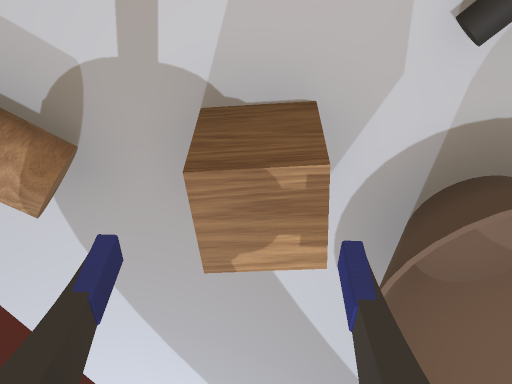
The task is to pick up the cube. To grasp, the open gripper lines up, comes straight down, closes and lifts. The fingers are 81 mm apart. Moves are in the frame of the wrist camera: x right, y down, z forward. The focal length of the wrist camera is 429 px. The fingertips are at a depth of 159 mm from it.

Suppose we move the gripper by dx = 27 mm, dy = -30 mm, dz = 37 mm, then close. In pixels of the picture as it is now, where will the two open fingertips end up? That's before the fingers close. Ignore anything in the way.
[205, 171] and [383, 175]

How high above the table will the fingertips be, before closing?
35 mm

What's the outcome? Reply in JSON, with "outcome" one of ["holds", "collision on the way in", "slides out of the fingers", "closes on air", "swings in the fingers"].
{"outcome": "collision on the way in"}
